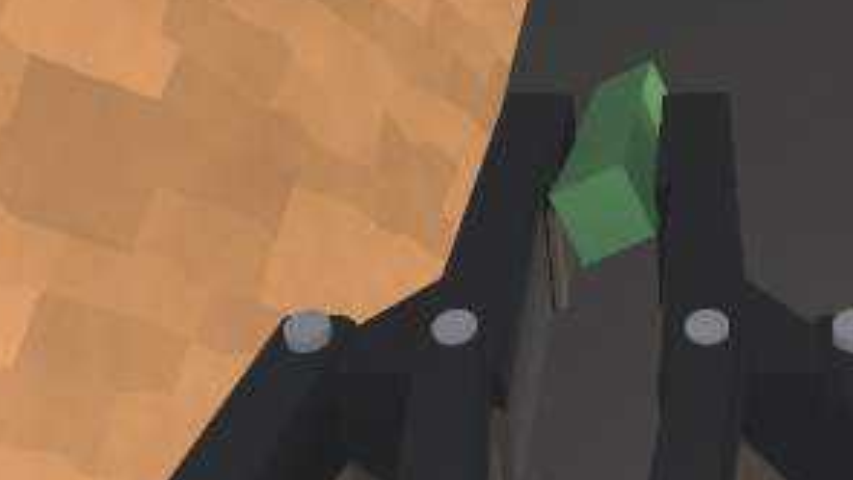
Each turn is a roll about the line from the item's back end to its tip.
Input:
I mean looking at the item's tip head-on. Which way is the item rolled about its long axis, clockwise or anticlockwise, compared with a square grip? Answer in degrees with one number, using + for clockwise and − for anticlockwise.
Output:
24.9
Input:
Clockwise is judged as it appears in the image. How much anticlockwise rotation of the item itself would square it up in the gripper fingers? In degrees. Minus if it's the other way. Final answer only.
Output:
-24.9
